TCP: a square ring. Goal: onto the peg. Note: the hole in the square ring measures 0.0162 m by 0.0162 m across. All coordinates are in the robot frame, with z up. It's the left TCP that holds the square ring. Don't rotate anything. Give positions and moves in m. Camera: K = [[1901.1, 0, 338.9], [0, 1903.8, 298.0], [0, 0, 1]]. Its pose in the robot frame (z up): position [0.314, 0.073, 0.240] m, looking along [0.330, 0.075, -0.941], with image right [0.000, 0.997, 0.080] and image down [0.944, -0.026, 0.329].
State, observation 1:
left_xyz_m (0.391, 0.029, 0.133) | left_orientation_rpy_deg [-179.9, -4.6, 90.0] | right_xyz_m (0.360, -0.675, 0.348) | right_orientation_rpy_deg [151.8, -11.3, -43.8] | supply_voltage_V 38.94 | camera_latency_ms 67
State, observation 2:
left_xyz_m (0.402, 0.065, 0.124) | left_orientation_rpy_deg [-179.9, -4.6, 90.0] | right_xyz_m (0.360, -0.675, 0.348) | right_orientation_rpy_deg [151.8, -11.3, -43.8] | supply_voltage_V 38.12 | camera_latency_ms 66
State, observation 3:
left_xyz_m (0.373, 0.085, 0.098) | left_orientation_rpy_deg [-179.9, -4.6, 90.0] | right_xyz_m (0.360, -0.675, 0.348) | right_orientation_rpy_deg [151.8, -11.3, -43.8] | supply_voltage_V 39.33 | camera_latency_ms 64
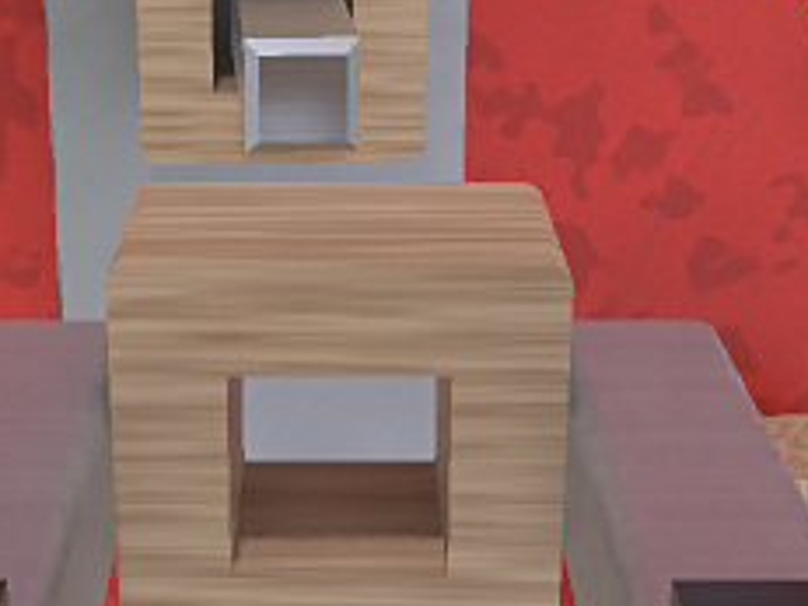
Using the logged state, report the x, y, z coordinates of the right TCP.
(0.360, -0.675, 0.348)
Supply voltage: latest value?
39.33 V
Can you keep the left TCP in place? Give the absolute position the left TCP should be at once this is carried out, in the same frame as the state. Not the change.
(0.373, 0.085, 0.098)
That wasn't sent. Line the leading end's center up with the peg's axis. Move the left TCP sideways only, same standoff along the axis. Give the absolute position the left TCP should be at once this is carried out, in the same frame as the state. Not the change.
(0.357, 0.084, 0.098)
